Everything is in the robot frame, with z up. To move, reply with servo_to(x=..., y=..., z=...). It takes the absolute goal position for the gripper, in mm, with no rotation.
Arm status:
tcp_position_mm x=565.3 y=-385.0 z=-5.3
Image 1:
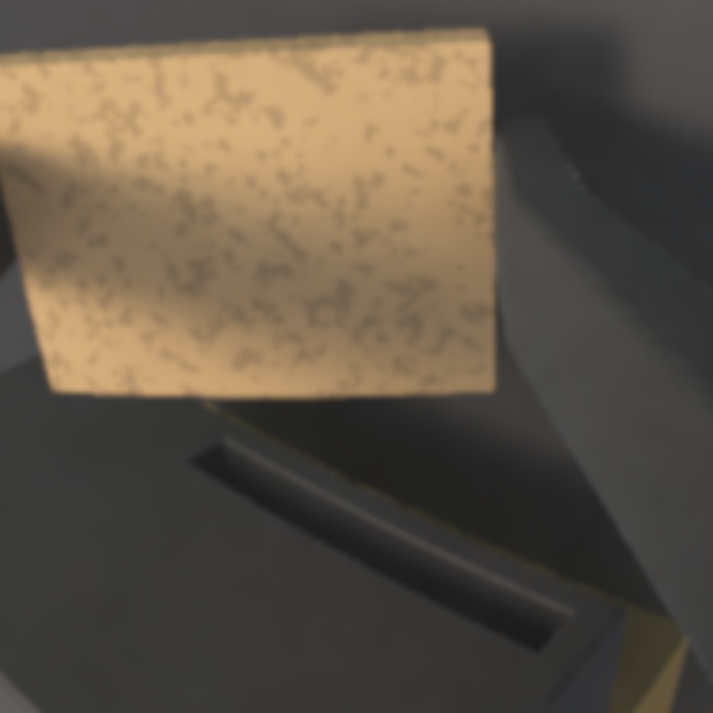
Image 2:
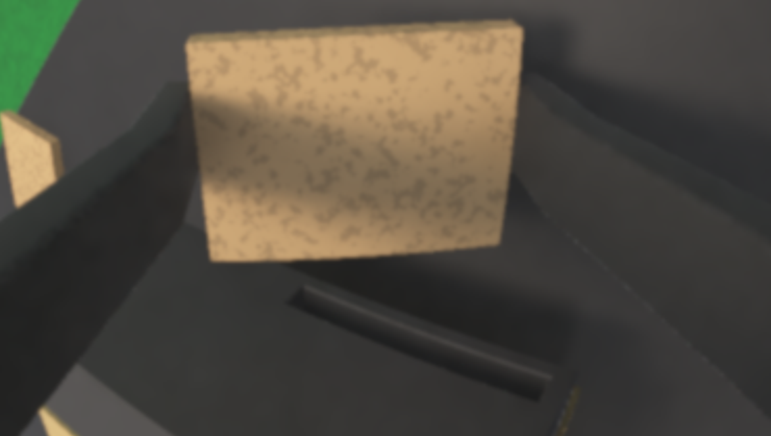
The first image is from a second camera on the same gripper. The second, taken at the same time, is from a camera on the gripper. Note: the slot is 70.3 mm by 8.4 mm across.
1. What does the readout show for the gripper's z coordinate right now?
-5.3 mm
